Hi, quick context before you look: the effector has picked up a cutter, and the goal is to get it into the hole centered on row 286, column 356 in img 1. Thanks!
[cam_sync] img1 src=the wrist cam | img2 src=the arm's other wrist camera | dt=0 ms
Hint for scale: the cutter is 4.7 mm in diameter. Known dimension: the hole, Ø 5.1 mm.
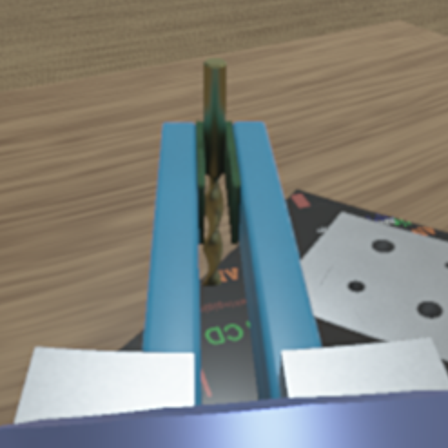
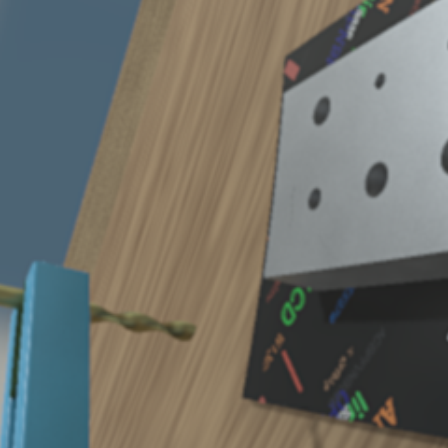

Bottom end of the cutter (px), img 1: x=211, y=283
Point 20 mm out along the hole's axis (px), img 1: x=366, y=226
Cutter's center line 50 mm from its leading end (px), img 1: x=214, y=88
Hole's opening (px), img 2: x=314, y=199
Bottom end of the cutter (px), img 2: x=192, y=333
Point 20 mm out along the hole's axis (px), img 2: x=235, y=174
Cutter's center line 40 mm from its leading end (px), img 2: x=27, y=300
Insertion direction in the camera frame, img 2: [0.96, 0.21, 0.20]
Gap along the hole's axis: 12.8 mm
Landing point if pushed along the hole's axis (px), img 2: x=238, y=342
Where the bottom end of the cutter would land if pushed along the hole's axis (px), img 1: x=210, y=322
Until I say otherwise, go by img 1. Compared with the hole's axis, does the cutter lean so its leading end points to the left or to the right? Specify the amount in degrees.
0 degrees
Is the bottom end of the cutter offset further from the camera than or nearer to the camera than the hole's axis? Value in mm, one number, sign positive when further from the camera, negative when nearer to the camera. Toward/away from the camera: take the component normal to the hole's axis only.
-18.7
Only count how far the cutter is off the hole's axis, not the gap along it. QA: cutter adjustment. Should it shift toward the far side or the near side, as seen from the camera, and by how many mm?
Far side, 18.7 mm
